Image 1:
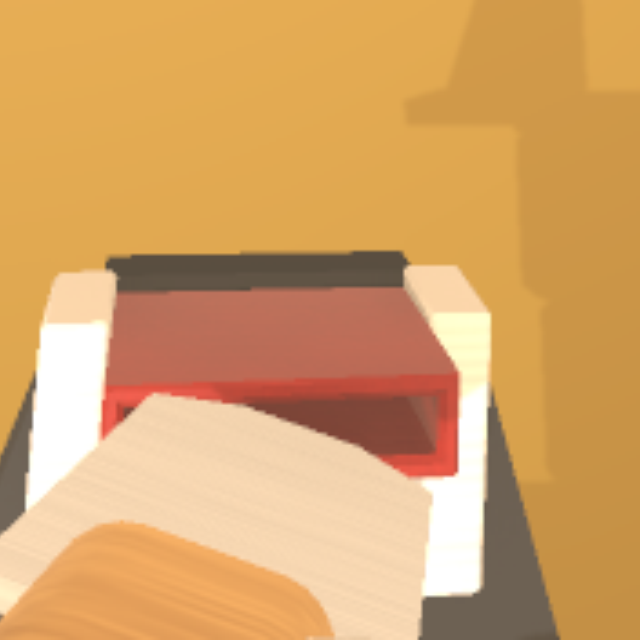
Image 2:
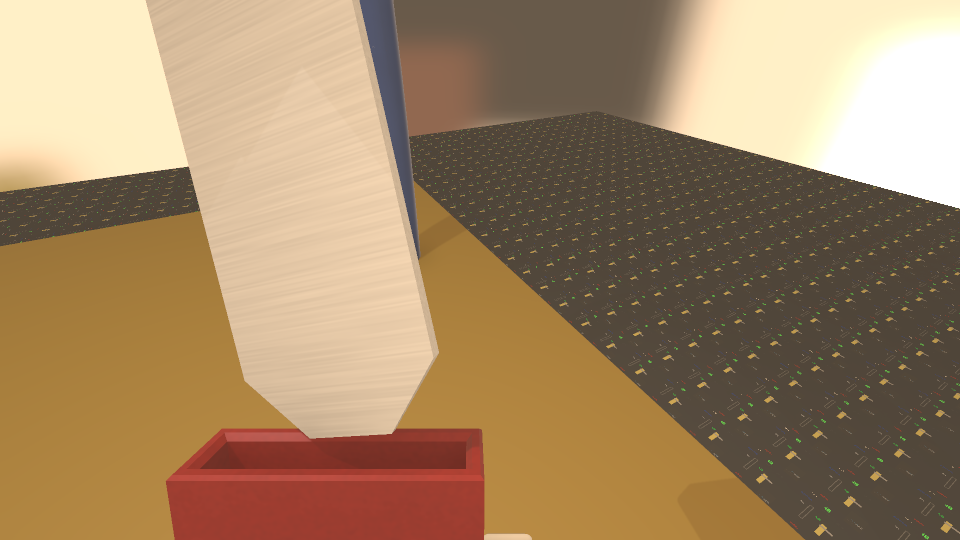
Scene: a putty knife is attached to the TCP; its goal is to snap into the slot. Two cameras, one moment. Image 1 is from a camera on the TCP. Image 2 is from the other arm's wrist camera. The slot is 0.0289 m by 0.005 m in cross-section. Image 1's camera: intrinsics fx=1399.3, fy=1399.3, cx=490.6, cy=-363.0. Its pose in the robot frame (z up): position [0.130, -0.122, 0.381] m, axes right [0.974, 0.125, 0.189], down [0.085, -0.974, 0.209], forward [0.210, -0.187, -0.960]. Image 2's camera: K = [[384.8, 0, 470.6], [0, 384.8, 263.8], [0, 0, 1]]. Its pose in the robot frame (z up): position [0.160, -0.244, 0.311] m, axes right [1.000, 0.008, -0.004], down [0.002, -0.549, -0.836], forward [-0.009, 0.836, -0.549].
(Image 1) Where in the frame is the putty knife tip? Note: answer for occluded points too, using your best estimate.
(299, 430)
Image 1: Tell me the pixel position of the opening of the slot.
(284, 433)
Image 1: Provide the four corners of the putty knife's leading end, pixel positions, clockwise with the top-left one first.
(243, 405), (358, 446), (356, 456), (240, 415)
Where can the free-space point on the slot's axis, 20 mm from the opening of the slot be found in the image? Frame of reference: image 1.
(305, 523)
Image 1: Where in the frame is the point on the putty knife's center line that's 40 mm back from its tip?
(225, 575)
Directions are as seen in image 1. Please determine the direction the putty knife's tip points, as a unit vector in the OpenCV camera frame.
[-0.01, 0.31, 0.95]
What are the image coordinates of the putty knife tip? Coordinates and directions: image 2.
(351, 434)
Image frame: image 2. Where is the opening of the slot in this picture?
(339, 449)
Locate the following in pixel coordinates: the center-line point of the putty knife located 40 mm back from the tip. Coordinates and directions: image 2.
(265, 85)
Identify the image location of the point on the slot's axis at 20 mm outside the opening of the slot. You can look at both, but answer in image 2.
(328, 277)
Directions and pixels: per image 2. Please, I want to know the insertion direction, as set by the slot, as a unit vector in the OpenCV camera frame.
[0.00, 0.99, 0.17]
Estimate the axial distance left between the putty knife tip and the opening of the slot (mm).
1.5 mm
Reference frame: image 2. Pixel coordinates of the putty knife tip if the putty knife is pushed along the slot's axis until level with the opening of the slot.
(351, 446)
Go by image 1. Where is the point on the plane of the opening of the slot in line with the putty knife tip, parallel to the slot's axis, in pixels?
(298, 425)
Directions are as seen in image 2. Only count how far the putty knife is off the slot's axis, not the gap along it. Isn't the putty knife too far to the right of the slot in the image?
Yes
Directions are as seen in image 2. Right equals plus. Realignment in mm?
-1.4 mm
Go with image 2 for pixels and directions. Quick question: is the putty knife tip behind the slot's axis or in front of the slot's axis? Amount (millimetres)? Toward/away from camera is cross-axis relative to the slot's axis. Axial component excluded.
Behind, 0.2 mm
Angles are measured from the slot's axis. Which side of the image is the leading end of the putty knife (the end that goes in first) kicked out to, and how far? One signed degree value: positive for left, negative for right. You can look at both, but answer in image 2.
-9°
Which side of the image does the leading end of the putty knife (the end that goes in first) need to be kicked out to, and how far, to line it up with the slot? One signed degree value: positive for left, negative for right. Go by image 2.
9°
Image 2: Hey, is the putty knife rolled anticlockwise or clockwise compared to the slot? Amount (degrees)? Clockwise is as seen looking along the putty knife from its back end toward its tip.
Clockwise, 16°
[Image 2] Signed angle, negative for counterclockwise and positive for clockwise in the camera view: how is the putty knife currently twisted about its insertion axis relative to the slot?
16°
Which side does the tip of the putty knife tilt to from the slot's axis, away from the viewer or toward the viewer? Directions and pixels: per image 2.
Toward
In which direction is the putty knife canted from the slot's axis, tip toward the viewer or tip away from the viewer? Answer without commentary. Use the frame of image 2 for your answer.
Toward
